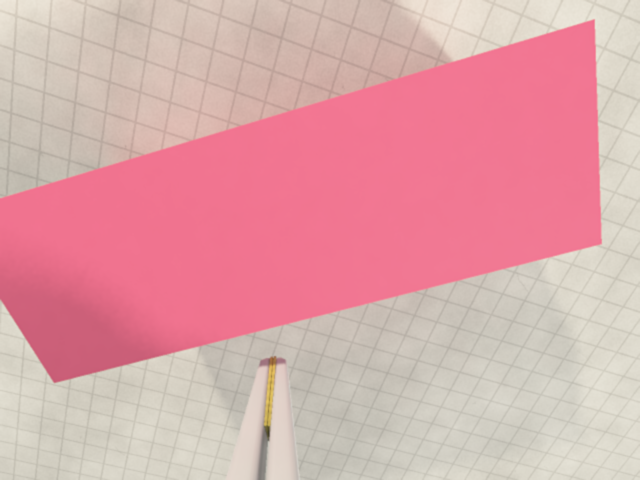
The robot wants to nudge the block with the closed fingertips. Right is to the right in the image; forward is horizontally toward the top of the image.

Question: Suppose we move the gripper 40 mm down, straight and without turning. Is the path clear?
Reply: Yes

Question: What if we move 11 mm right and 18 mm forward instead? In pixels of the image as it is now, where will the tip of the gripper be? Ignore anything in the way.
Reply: (303, 322)

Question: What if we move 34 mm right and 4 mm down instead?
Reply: (366, 358)

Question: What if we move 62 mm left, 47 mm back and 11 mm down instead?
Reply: (138, 439)
